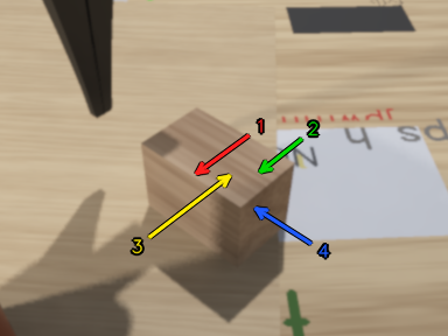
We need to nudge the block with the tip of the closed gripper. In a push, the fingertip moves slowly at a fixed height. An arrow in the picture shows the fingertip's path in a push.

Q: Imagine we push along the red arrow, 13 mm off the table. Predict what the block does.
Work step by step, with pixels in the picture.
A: The push goes from [247, 136] to [197, 172].
In the picture, it goes mostly left.
The center of mass is at [216, 185]. Projected to the push's height, it's at [216, 195].
The push's line passes above the center of mass.
Pushing left, above the center of mass, turns it counterclockwise.
Answer: It slides, and turns counterclockwise by about 30° (seen from above).
